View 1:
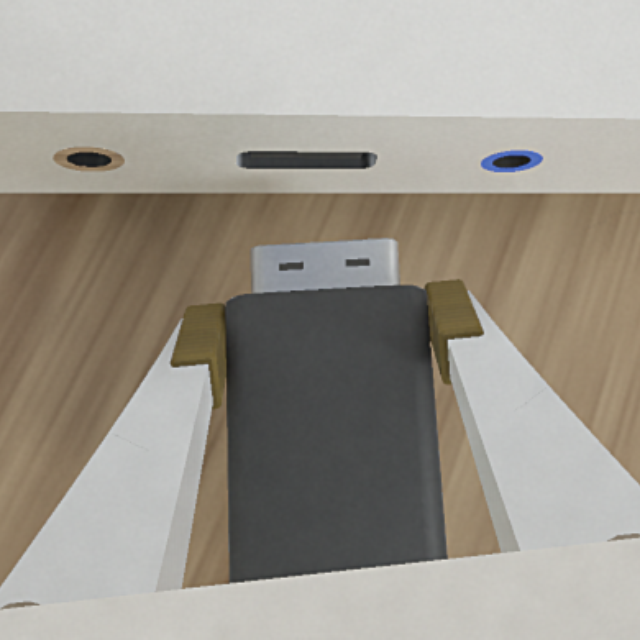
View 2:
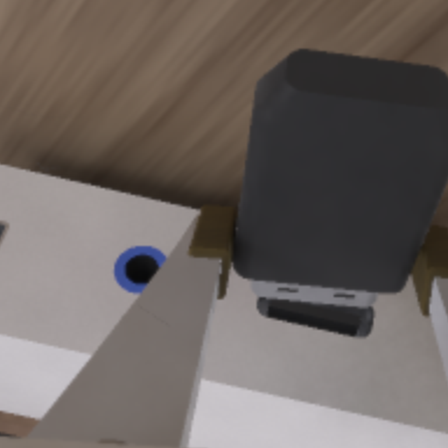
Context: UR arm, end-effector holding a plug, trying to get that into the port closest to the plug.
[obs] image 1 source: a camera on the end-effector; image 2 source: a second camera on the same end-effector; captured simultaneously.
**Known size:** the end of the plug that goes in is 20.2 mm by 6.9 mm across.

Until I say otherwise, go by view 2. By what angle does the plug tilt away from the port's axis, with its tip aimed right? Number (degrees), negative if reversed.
1
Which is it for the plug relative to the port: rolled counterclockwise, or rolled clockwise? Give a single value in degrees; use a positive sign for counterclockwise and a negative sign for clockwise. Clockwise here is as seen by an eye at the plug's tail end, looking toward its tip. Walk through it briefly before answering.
Across its tip, its midline runs from (251, 277) to (376, 290)
Matched to the port, that would run from (252, 270) to (376, 297)
So it's rolled about 7° counterclockwise
=> 7
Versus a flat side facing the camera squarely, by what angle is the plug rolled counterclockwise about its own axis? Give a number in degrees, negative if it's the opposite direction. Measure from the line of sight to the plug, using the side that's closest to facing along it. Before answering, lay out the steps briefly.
Across its tip, its midline runs from (251, 277) to (376, 290)
Square to the camera, that would run from (253, 268) to (375, 300)
So it's rolled about 10° counterclockwise
=> 10
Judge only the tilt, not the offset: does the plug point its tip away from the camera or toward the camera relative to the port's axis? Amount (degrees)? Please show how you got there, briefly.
Tip at (314, 284)
30 mm back along its center line: (345, 169)
If it were straight, that would be at (347, 177)
The difference has a component of 6.5 px away from the camera
At about 5.91 px/mm, that's 6.5 / 5.91 = 1.1 mm
Its tail end leans asin(1.1 / 30) = 2° that way, so its tip points toward the camera
=> 2° toward
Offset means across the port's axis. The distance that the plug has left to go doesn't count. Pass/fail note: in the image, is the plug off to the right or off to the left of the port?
Off to the left
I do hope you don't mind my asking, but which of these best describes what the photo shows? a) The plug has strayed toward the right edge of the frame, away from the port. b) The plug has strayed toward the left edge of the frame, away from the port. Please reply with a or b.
b
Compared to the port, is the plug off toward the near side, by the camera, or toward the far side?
Toward the near side, 3.5 mm.
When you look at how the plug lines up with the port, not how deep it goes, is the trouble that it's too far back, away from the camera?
No
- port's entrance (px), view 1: (306, 160)
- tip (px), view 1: (324, 247)
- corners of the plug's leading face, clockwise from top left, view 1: (248, 245), (398, 236), (396, 248), (253, 257)
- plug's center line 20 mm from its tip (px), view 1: (331, 395)
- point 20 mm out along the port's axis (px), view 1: (310, 295)
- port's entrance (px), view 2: (316, 308)
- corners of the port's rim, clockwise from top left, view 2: (263, 277), (376, 303), (370, 340), (253, 314)
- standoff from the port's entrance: 14.1 mm
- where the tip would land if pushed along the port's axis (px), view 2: (302, 323)
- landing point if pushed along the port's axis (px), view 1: (321, 152)
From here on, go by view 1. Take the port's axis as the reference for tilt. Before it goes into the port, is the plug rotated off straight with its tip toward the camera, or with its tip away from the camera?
It's rotated with its tip toward the camera.
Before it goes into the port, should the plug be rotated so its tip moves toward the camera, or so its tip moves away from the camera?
It should be rotated so its tip moves away from the camera.
